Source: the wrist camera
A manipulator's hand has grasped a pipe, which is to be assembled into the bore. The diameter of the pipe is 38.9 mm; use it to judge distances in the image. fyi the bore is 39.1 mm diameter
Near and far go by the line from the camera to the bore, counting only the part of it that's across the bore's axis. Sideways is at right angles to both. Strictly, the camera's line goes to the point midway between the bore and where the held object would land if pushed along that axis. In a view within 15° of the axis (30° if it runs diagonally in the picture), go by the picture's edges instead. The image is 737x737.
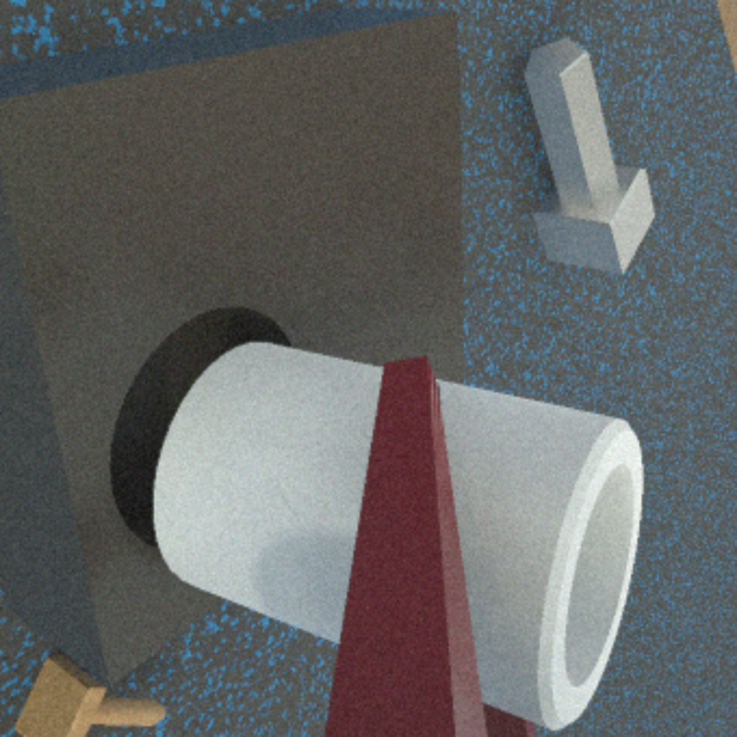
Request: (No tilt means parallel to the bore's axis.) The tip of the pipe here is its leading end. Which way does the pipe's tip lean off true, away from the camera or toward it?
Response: Toward

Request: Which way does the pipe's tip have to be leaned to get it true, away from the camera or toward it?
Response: Away

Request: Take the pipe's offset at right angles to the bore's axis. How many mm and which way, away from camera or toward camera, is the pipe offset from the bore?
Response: 6 mm away from the camera.

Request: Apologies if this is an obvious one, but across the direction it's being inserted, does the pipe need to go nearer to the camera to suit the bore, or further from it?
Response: nearer

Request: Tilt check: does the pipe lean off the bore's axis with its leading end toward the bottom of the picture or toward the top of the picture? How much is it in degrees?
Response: Down, 6°

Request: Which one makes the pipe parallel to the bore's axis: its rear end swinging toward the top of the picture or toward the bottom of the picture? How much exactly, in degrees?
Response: Down, 6°

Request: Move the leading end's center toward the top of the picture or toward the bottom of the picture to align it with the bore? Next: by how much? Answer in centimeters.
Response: Up, 0.3 cm

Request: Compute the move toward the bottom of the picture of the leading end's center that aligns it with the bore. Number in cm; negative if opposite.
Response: -0.3
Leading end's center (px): (241, 463)
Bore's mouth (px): (215, 428)
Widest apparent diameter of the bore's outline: 257 px
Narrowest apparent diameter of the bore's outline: 171 px
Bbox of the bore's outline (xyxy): [110, 306, 300, 550]
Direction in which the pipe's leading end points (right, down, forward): [-0.86, -0.14, 0.50]
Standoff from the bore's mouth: 0.3 cm
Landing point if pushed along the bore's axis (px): (228, 457)
